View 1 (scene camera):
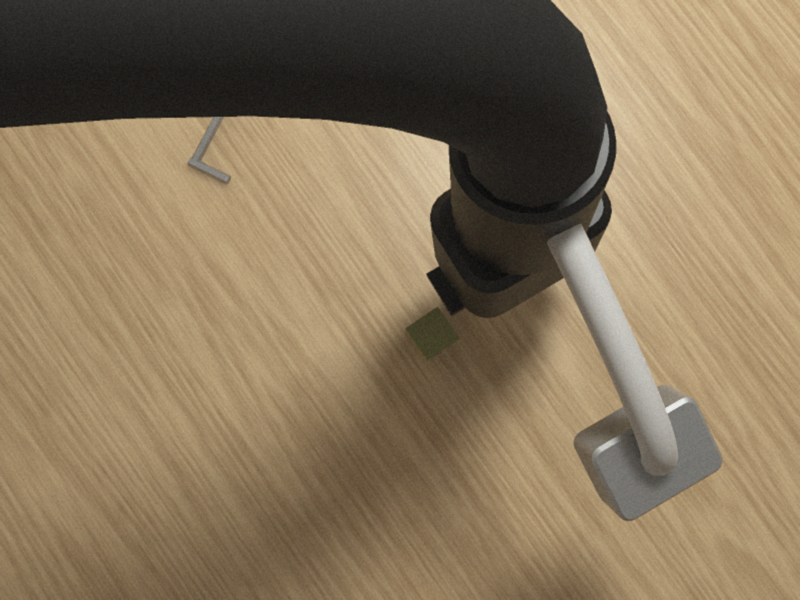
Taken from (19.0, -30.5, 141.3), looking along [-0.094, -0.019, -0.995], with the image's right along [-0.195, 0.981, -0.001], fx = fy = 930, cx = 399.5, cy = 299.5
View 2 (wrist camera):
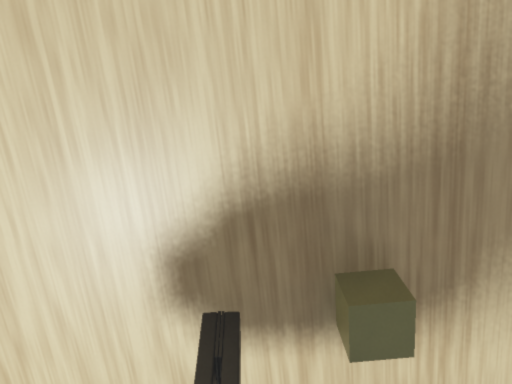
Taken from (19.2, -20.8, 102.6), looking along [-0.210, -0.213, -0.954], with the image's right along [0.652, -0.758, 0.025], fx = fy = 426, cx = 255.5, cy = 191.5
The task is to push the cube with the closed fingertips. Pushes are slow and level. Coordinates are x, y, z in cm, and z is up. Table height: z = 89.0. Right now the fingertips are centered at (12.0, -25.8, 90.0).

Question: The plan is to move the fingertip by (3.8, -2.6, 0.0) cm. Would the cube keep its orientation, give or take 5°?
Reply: No
